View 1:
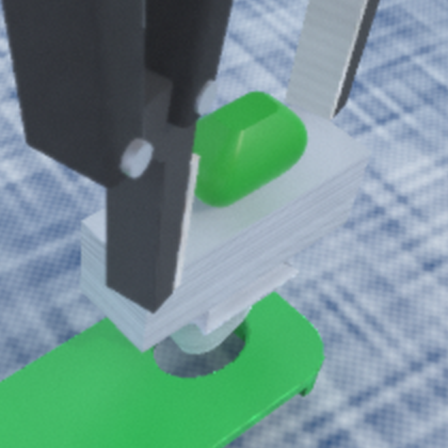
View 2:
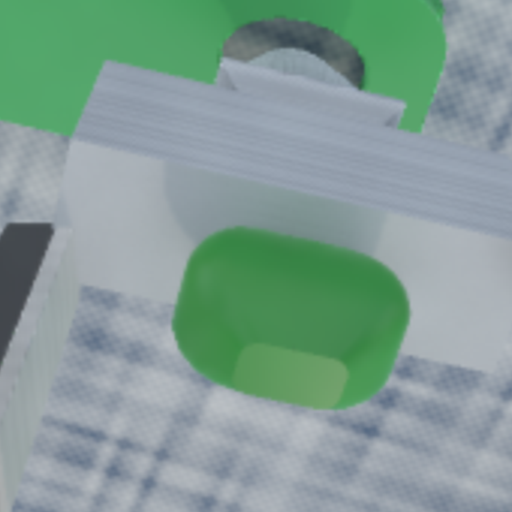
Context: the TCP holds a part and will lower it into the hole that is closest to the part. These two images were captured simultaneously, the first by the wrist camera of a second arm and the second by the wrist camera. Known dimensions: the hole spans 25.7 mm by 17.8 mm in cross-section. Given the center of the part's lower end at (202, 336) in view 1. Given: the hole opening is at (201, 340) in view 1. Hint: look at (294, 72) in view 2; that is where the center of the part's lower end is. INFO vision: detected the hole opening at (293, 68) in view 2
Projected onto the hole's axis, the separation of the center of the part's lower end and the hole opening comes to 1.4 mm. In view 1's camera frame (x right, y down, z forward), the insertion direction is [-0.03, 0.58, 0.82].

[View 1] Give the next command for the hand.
It's lined up and straight, so guide it straight in.
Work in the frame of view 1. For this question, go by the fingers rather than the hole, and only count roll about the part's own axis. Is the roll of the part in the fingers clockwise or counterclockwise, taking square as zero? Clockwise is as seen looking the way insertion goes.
Clockwise
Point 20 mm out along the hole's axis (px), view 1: (211, 285)
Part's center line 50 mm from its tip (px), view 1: (233, 179)
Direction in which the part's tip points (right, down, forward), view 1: [-0.03, 0.58, 0.82]
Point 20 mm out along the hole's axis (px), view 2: (292, 130)
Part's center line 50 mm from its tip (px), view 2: (291, 270)
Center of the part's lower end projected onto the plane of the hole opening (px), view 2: (294, 68)
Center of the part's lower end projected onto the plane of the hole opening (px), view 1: (201, 339)
